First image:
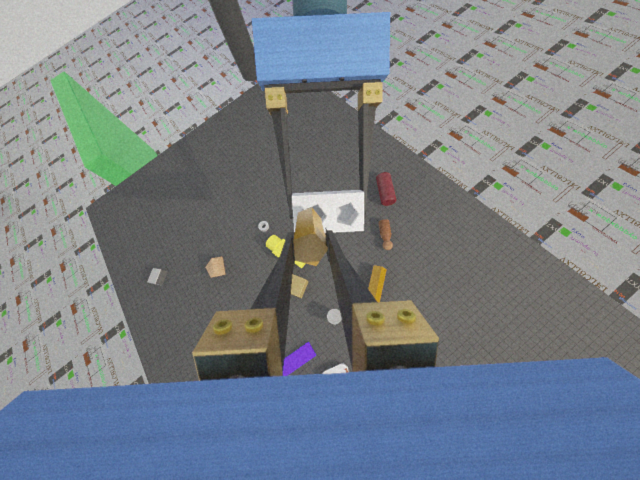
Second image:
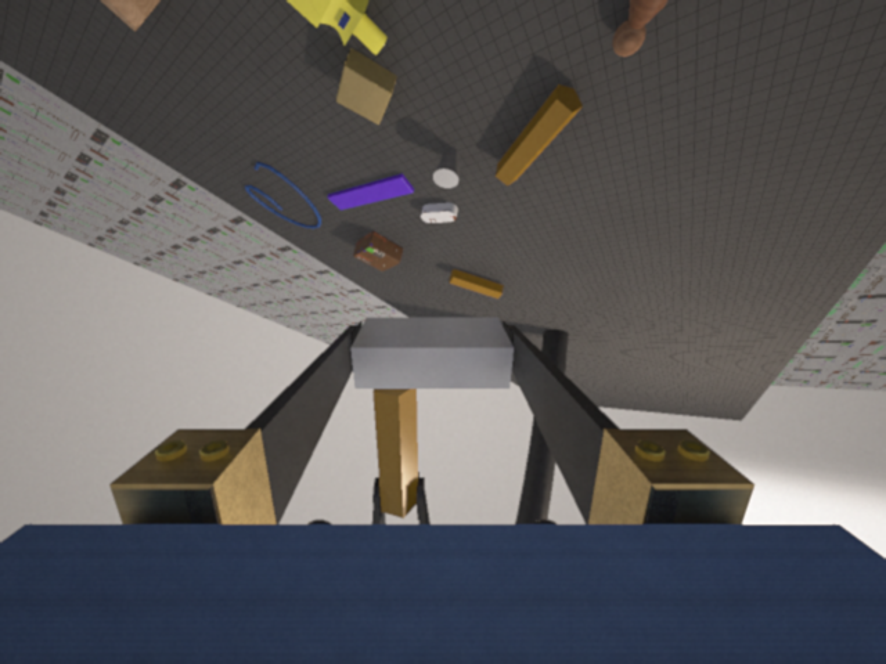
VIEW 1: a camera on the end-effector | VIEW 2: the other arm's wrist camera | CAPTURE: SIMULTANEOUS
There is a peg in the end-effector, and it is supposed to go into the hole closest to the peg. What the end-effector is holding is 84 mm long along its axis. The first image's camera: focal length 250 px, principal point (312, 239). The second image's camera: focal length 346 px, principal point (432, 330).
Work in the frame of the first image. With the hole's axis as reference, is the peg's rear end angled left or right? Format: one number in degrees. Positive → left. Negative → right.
0
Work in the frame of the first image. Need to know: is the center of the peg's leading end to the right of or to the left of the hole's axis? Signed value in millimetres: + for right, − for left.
-6
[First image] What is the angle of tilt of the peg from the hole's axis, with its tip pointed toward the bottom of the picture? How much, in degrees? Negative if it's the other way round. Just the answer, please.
0
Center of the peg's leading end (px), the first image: (308, 219)
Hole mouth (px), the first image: (314, 216)
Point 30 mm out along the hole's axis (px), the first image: (315, 224)
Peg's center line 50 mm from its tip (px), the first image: (309, 234)
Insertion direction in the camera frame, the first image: [-0.03, -0.31, 0.95]
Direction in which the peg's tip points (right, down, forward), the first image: [-0.02, -0.31, 0.95]
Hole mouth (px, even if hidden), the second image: (403, 367)
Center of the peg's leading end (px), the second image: (393, 384)
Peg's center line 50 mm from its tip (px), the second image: (397, 459)
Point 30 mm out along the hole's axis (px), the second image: (405, 415)
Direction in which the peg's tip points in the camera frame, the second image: [0.00, -0.93, -0.38]
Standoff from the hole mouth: 10 mm
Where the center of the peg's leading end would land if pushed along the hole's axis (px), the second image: (392, 367)
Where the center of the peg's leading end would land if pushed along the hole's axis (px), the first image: (308, 216)
